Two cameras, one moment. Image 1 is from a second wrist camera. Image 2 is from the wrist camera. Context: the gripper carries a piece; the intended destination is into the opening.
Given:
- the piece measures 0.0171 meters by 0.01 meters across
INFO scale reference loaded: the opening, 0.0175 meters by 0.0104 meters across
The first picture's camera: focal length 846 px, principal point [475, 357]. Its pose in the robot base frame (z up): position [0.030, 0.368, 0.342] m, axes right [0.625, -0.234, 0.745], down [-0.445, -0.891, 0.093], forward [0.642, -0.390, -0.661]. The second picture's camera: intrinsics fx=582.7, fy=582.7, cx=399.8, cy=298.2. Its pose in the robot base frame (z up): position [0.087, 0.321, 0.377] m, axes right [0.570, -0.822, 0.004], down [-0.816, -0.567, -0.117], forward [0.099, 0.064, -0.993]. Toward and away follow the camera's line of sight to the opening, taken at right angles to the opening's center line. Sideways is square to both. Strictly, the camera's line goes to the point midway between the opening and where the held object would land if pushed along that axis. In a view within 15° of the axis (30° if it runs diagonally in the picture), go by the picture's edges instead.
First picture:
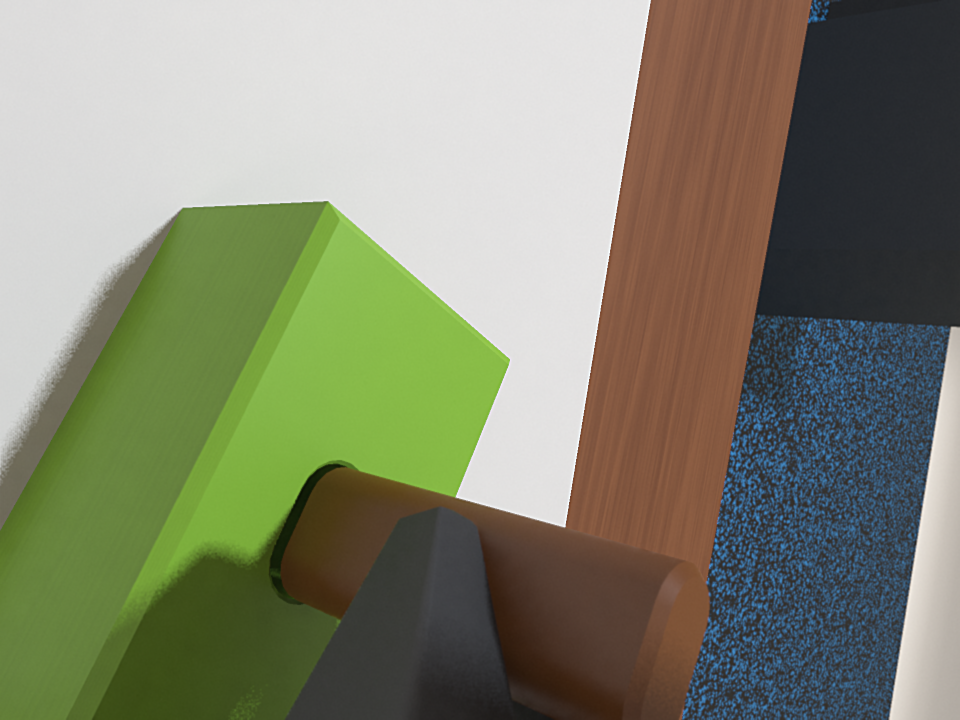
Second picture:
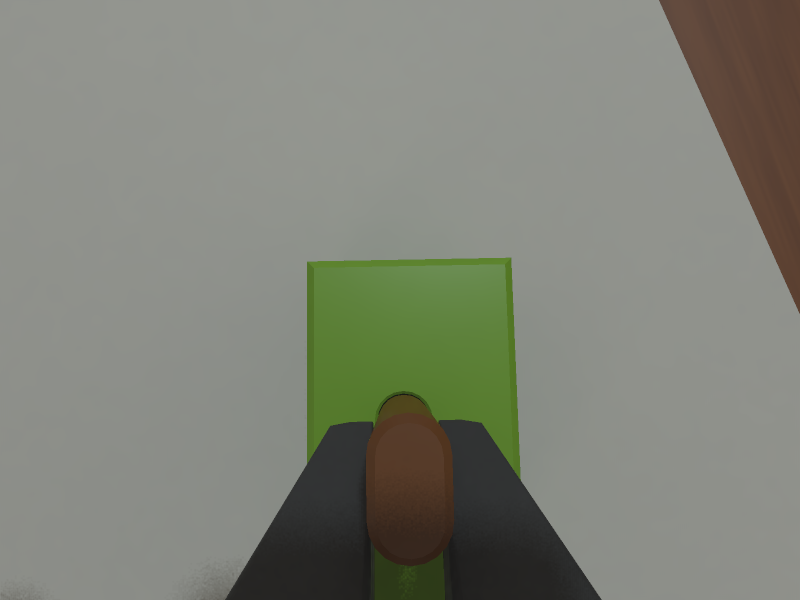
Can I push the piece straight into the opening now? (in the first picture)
Yes. It's lined up and straight, so slide it straight in.
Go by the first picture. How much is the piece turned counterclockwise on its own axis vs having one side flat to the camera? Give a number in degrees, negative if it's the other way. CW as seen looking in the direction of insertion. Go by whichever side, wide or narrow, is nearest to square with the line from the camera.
-4
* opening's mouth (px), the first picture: [320, 531]
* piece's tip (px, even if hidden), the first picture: [321, 531]
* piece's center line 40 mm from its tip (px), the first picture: [588, 628]
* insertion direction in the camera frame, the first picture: [-0.74, -0.09, 0.66]
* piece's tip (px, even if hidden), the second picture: [404, 438]
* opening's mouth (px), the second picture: [404, 438]
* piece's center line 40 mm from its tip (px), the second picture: [408, 475]
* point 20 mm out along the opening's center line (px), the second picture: [405, 453]
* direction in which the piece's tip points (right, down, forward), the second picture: [-0.01, 0.12, 0.99]
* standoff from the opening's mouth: 0.2 mm
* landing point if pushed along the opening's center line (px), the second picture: [404, 438]
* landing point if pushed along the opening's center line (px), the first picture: [320, 531]
